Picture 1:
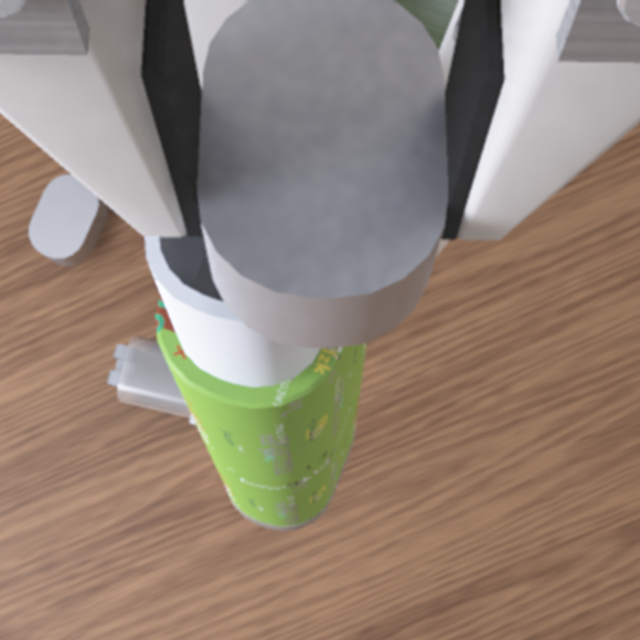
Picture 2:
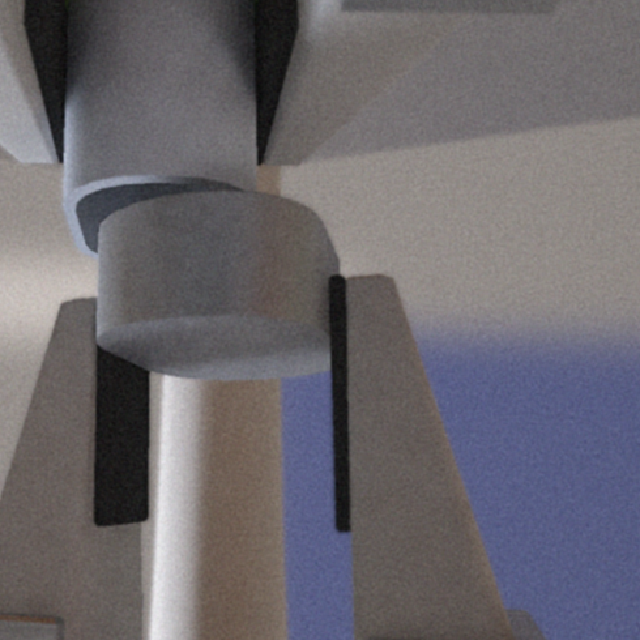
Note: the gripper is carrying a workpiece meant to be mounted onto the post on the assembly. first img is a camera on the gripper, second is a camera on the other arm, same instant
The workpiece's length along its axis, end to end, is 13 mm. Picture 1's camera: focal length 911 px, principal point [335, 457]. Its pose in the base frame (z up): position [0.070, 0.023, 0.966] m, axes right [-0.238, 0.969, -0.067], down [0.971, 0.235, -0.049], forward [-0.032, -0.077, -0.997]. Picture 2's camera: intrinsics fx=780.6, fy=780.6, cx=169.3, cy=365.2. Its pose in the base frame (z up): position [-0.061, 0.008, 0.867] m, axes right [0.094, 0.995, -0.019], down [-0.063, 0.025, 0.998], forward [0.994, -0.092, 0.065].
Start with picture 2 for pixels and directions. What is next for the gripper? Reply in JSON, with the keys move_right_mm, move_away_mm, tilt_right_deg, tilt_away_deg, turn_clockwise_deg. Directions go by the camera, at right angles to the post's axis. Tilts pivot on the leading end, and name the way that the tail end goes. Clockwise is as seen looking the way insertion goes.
{"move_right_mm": -8.3, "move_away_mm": -0.4, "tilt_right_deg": 0, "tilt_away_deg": 2, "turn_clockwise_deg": 20}
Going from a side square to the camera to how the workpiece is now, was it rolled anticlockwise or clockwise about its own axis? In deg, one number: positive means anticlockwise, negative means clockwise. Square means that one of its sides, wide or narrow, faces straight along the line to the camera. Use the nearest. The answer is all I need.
14.9
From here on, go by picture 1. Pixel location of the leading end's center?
[321, 200]
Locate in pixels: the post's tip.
[258, 190]
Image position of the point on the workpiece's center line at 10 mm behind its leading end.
[323, 150]
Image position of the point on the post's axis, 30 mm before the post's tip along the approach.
[237, 17]
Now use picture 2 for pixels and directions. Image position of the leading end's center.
[226, 251]
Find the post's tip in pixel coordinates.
[160, 229]
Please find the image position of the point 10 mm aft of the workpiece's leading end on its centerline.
[227, 329]
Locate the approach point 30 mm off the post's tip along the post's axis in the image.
[158, 471]
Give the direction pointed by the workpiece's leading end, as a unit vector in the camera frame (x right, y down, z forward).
[0.00, -0.98, 0.18]
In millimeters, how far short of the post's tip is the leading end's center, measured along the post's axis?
2.7 mm
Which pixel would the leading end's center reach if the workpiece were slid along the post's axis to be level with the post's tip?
[226, 230]
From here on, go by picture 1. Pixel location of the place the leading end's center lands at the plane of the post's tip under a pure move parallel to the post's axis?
[321, 211]
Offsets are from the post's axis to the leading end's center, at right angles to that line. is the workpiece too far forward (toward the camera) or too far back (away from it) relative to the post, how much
too far forward, 3.4 mm
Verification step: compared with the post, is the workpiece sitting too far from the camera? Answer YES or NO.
NO
